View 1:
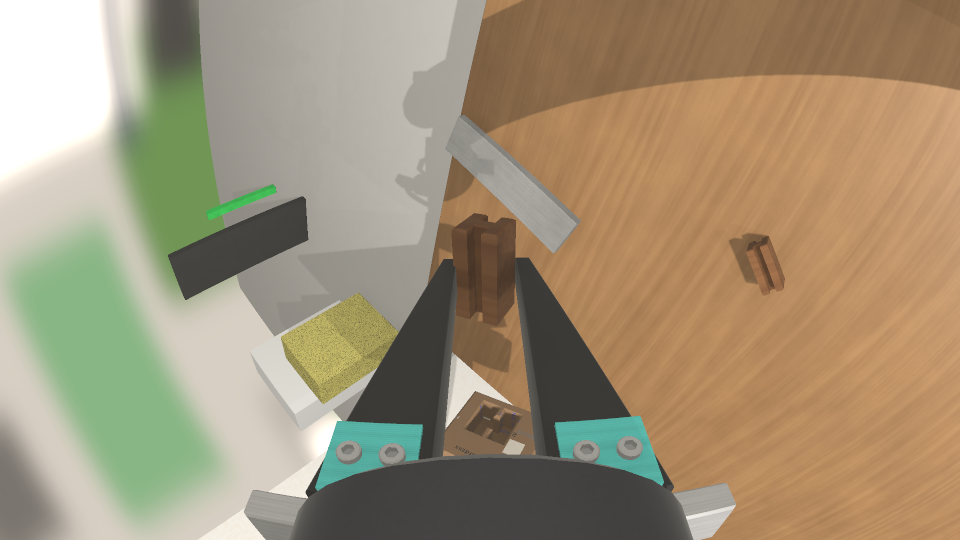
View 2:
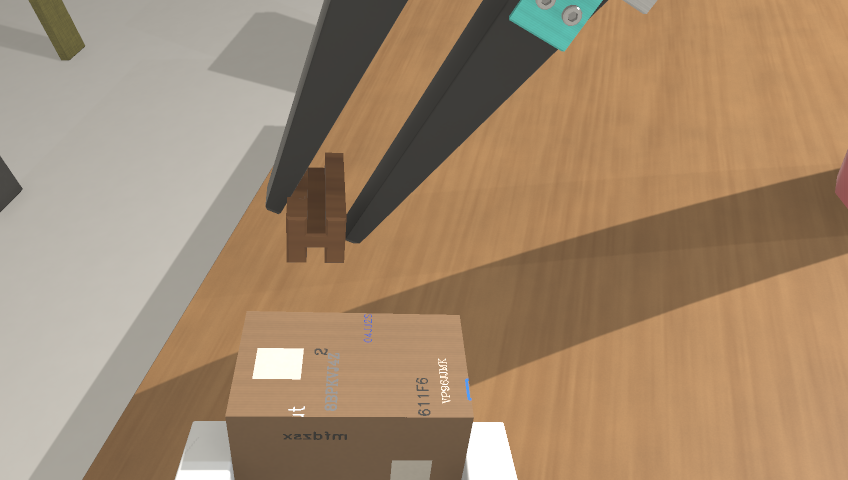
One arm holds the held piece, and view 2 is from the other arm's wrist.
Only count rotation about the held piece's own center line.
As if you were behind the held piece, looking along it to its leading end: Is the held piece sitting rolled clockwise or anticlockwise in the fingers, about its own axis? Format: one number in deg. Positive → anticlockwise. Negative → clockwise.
-25
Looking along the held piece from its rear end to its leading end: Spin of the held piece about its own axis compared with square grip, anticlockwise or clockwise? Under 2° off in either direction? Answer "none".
clockwise
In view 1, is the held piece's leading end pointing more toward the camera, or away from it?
away
